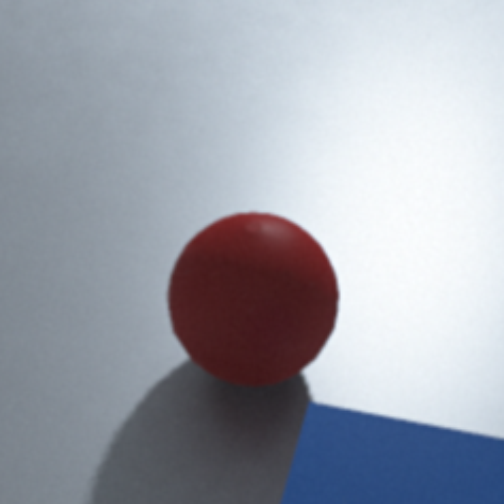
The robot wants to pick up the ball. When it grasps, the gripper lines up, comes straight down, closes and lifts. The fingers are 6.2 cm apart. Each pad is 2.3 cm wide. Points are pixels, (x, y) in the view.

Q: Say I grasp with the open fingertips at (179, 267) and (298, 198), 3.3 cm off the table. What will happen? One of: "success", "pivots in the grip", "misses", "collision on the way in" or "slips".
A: collision on the way in
